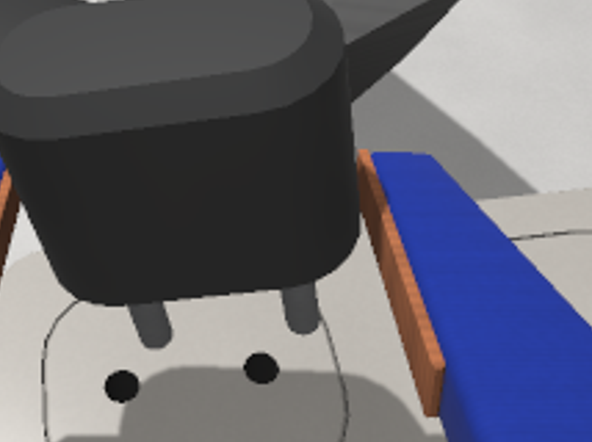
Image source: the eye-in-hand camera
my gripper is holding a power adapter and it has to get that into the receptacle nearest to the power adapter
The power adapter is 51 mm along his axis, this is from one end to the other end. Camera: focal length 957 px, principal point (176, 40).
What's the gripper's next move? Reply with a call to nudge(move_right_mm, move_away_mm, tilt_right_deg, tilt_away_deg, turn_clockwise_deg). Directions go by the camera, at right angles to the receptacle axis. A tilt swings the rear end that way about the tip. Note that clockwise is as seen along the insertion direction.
nudge(-4.7, -1.2, 10, 1, -8)
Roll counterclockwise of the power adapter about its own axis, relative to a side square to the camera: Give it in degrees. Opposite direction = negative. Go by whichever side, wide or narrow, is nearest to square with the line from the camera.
-11
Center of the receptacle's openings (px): (192, 377)
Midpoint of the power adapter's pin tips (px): (229, 329)
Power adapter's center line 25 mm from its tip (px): (196, 207)
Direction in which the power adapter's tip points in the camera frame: [0.18, 0.74, 0.65]
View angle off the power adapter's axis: 33 degrees
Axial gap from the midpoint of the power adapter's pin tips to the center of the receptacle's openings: 10 mm
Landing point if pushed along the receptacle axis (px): (227, 370)
